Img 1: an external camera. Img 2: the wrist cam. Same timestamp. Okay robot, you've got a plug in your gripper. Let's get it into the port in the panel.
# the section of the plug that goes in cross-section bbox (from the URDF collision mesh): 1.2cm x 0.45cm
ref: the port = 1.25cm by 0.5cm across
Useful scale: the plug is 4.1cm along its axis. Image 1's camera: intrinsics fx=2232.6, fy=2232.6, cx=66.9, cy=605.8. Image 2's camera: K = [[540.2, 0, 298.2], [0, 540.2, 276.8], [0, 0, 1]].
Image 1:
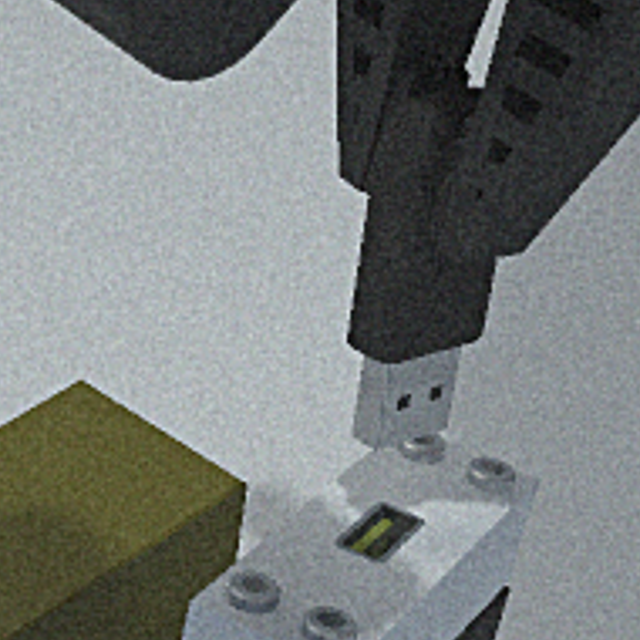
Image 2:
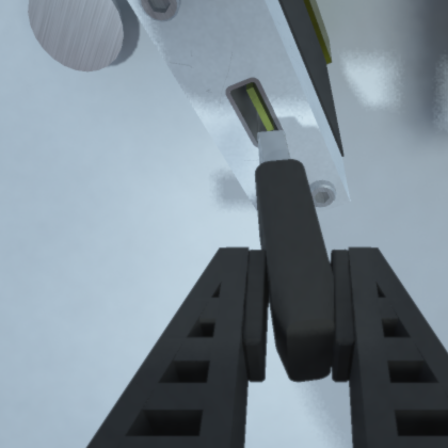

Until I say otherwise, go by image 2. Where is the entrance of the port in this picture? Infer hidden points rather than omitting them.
(256, 114)

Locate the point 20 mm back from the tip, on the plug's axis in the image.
(287, 237)

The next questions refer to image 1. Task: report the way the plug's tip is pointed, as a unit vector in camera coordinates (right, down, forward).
[-0.08, 0.86, 0.51]

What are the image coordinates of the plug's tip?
(399, 433)

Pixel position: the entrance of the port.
(380, 532)

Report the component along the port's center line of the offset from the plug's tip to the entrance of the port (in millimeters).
12.2

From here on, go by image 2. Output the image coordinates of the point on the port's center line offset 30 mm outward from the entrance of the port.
(258, 224)

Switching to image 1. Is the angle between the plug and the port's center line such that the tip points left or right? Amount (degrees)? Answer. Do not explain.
5° right

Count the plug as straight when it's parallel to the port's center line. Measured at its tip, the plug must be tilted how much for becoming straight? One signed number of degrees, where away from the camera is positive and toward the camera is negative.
+2°

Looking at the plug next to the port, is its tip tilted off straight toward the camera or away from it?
Its tip is tilted off toward the camera.

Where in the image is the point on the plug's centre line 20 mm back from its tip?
(425, 277)

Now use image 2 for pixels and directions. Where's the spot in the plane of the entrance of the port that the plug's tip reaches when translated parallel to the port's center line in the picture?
(270, 121)

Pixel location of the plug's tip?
(272, 160)

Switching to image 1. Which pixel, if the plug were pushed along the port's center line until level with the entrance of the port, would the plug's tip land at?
(375, 519)

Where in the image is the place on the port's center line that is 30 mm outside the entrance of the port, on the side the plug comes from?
(440, 311)

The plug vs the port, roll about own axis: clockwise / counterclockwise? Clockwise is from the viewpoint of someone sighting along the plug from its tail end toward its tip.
Clockwise

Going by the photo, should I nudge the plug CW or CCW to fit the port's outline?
Nudge it 21° CCW.

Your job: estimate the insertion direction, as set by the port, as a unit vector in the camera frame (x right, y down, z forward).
[-0.15, 0.82, 0.55]

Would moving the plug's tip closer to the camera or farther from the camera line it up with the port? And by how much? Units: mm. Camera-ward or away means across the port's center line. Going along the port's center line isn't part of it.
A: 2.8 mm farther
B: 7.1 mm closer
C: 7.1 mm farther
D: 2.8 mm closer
D

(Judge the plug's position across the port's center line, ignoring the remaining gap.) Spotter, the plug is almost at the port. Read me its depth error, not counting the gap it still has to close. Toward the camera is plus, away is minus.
-2.8 mm
